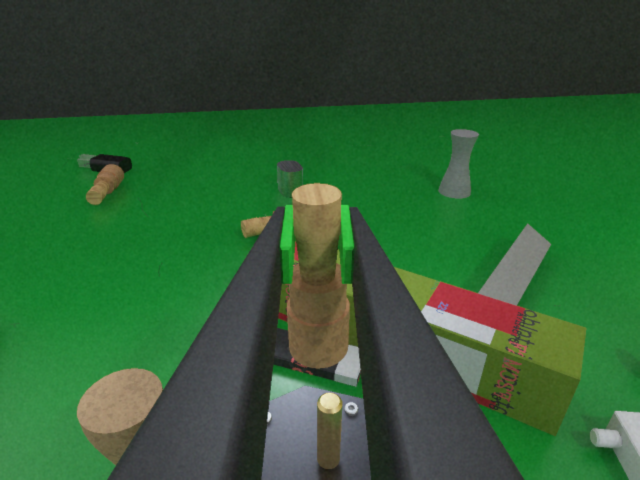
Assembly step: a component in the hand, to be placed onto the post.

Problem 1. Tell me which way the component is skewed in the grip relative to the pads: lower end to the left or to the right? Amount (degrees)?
Right, 1°
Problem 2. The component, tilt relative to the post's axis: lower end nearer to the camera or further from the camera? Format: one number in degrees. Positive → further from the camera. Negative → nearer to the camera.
+1
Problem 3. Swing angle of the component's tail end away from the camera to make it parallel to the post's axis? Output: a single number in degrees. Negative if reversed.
+1
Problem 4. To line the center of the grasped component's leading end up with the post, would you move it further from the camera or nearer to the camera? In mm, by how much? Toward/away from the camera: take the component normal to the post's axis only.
Nearer, 6.0 mm
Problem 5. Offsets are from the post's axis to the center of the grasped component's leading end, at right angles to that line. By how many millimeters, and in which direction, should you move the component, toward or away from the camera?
6.0 mm toward the camera
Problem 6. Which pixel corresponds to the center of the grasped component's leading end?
(318, 346)
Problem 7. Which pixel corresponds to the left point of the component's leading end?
(289, 346)
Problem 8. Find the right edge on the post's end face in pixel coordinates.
(339, 401)
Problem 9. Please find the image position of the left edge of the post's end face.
(320, 400)
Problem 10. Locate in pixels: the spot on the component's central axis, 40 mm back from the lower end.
(317, 221)
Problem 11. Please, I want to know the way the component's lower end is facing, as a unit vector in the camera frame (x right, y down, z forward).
[0.01, 0.85, 0.52]
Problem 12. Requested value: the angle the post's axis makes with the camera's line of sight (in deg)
39°
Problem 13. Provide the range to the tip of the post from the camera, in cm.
13.3 cm
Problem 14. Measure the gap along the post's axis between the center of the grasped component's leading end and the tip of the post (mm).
15.3 mm
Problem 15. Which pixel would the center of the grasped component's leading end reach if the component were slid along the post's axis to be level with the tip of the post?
(318, 384)
